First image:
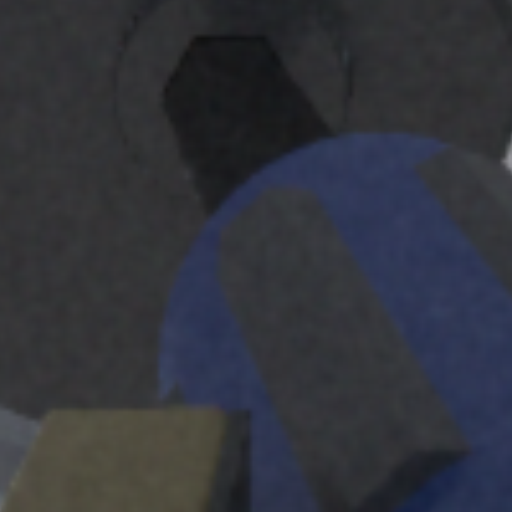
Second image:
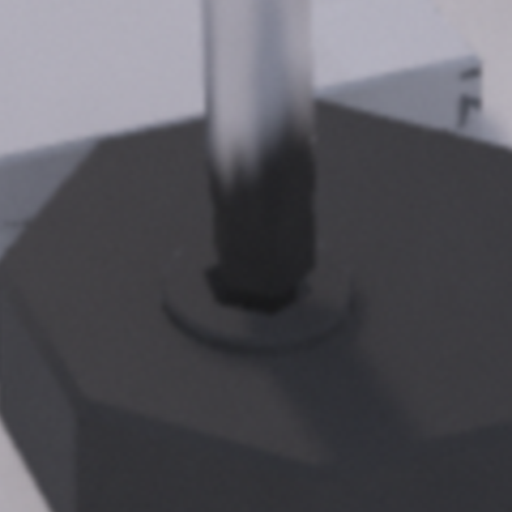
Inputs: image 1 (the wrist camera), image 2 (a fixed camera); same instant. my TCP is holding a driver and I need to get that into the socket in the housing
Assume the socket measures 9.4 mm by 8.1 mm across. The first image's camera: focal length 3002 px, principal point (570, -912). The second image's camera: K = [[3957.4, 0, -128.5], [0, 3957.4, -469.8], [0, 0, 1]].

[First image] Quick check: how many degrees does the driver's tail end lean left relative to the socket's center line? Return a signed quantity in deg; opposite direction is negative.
-10
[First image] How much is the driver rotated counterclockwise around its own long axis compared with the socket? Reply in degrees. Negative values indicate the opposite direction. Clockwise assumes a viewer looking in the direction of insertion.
0
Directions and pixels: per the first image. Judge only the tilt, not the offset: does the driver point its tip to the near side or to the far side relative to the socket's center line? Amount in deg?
Far side, 13 deg
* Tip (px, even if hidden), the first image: (226, 97)
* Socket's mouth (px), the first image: (230, 94)
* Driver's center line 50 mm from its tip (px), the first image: (351, 317)
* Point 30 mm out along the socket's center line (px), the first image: (175, 310)
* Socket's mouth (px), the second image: (257, 282)
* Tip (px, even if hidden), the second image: (265, 261)
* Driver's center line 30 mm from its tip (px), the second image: (255, 17)
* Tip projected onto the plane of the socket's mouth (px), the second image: (264, 286)
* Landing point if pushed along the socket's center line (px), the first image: (230, 82)
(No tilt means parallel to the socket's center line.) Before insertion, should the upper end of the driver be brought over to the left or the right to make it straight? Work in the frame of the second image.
right
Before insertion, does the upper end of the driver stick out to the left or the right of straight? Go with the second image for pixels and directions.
left
